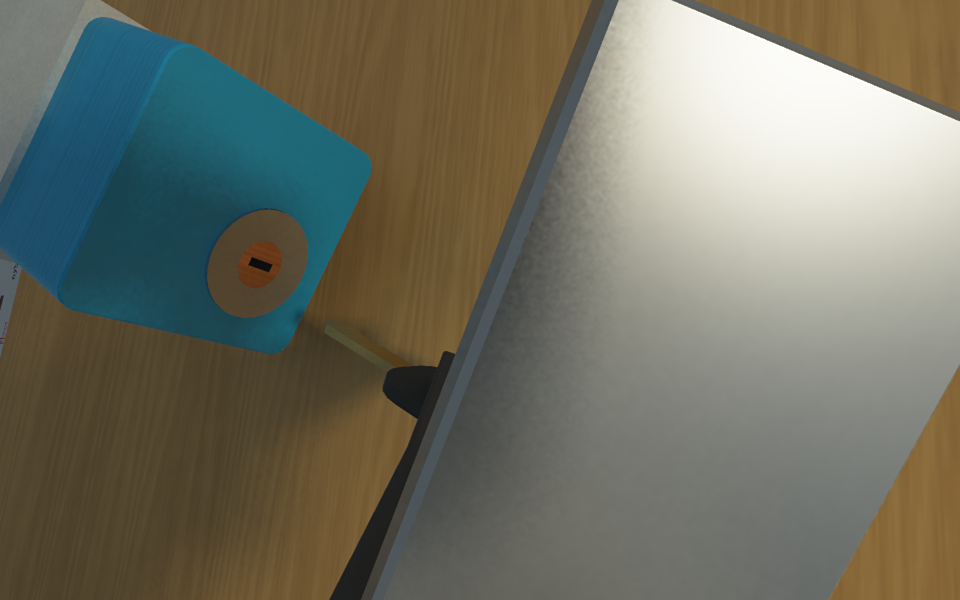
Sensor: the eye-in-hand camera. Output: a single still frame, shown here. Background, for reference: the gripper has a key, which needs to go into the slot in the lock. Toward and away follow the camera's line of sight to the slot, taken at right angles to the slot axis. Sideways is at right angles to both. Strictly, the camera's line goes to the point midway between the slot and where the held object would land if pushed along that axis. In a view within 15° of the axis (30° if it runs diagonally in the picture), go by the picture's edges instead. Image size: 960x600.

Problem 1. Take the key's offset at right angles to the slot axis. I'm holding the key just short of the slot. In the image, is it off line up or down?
down
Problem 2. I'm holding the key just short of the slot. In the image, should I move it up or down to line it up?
up
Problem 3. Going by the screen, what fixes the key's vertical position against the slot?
Bring it higher
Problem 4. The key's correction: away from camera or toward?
Toward the camera.
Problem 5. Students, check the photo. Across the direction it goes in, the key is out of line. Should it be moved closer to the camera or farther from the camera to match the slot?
Closer
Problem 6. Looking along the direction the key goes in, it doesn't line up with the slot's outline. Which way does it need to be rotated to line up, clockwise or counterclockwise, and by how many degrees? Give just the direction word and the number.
clockwise 12.4
